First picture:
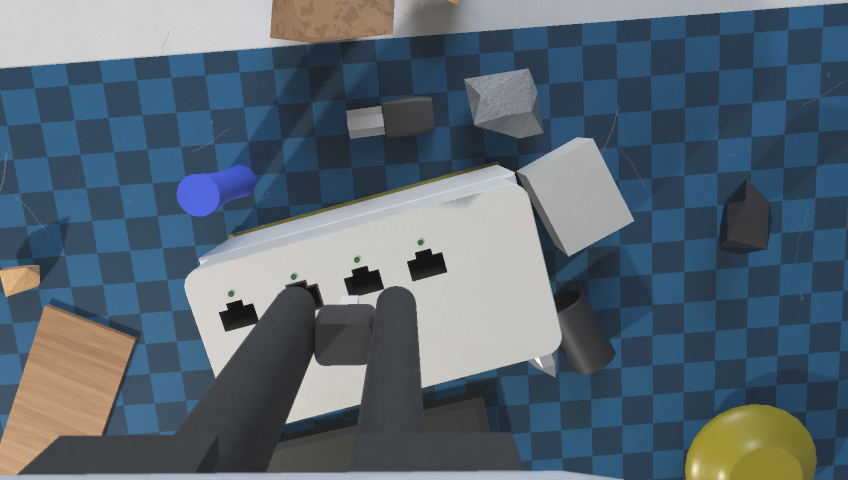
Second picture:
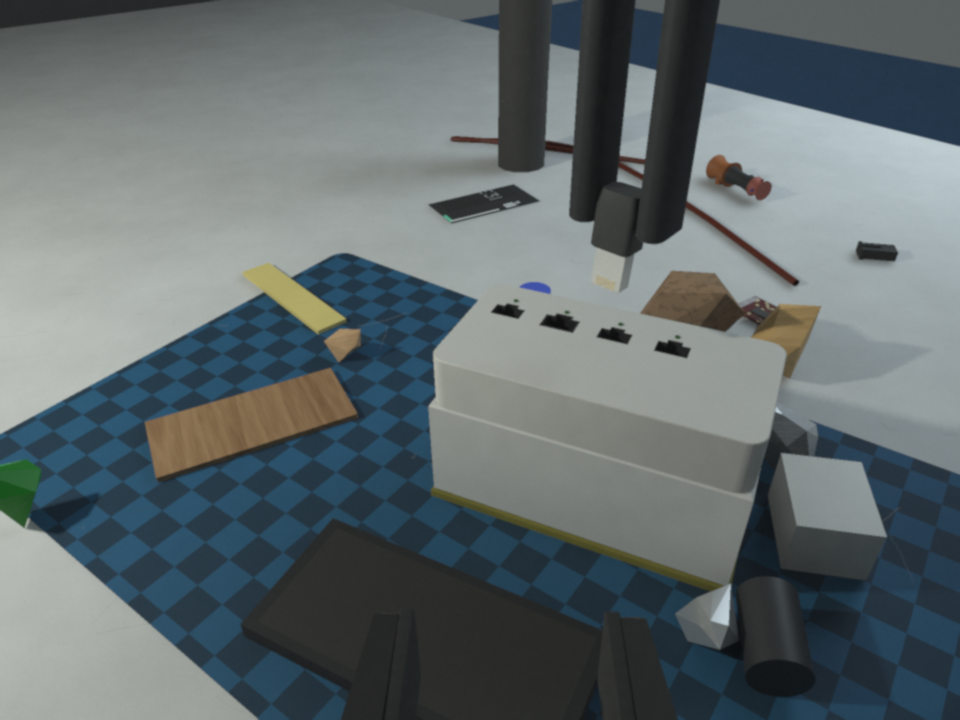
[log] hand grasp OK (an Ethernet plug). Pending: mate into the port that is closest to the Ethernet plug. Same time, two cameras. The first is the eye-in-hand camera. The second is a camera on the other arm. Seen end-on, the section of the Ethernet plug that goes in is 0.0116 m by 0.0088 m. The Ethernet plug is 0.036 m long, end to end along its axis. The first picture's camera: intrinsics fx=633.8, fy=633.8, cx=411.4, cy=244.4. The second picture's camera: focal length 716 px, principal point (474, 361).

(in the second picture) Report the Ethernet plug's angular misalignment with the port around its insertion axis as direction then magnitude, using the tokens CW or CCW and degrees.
CW 15
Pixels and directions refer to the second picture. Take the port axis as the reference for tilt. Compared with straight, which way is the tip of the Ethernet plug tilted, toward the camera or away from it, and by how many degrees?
Toward the camera, 3°
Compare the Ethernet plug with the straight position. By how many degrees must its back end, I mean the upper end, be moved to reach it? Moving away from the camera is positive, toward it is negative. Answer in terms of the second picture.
-3°
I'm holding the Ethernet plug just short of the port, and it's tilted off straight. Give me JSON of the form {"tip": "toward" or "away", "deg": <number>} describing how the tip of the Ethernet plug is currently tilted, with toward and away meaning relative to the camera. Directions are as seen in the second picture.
{"tip": "toward", "deg": 3}
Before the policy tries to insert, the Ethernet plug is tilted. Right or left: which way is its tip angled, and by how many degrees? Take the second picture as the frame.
Left, 4 degrees
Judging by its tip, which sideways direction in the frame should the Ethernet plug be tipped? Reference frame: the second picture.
Right
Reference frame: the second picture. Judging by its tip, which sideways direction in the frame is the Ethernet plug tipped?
Left
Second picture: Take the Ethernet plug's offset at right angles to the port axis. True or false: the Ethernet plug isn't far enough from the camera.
True
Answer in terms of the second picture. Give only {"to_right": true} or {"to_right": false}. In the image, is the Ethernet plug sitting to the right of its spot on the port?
{"to_right": false}
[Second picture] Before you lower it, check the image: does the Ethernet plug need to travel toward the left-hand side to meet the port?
No
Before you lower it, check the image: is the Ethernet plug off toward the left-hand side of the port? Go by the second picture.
Yes
